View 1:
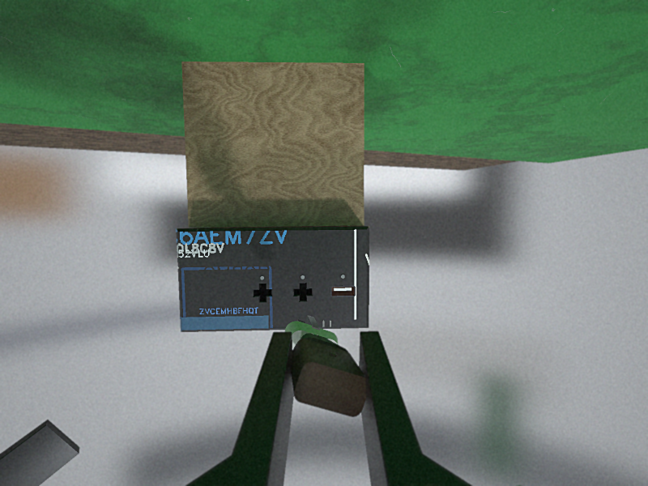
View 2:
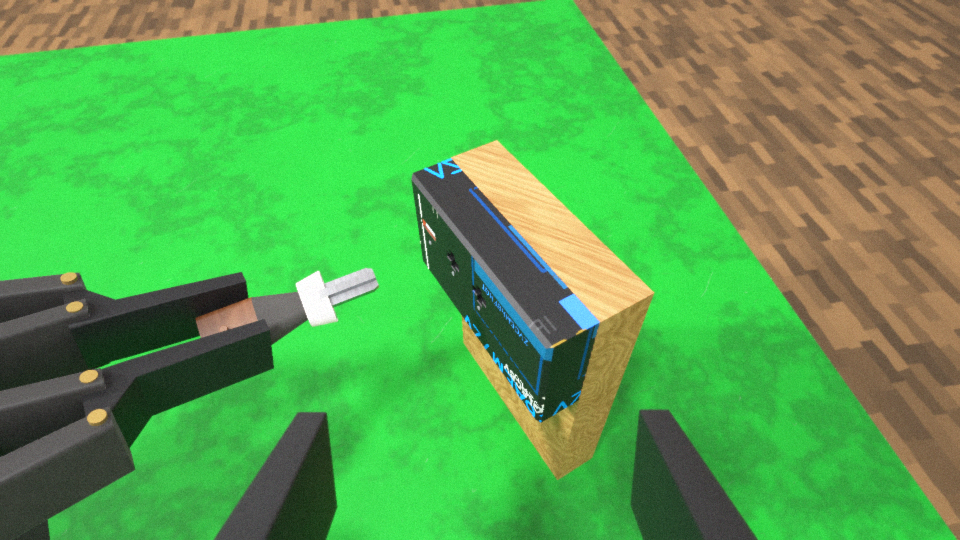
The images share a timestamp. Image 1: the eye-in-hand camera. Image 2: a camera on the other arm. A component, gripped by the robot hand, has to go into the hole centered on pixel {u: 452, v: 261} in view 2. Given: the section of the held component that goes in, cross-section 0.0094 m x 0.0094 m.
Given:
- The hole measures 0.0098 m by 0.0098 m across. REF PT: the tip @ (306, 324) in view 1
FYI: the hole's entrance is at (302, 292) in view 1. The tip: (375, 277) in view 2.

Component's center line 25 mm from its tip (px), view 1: (313, 342)
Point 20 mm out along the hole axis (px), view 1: (302, 301)
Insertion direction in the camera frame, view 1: [-0.04, -0.08, 1.00]
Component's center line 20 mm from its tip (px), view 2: (326, 296)
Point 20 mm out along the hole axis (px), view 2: (409, 280)
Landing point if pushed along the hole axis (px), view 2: (449, 245)
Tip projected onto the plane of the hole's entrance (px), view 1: (307, 305)
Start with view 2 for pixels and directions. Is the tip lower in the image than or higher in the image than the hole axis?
Higher
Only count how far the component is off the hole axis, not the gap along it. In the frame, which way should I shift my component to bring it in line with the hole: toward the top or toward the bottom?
bottom
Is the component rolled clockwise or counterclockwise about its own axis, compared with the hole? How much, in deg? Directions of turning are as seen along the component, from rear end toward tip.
20.5° clockwise
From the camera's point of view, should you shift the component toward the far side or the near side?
The far side
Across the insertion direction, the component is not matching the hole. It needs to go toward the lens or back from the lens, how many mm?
Back from the lens, 4.4 mm.
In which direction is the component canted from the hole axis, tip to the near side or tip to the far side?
Near side
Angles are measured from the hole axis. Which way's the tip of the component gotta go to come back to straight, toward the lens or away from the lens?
Away
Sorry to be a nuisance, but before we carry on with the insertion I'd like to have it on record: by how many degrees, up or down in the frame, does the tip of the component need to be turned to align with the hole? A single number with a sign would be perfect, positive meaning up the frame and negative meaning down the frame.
+2.8°
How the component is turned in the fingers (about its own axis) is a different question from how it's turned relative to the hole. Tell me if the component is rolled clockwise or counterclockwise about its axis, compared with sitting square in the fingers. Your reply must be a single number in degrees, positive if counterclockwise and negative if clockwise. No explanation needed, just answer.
-20.1
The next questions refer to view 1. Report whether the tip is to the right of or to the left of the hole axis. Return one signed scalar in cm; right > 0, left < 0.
0.23
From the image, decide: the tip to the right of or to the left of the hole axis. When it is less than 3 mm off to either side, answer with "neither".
neither
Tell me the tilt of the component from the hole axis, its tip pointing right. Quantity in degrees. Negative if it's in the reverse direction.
-6.5
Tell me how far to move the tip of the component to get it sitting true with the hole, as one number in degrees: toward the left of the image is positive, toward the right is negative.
-6.5°
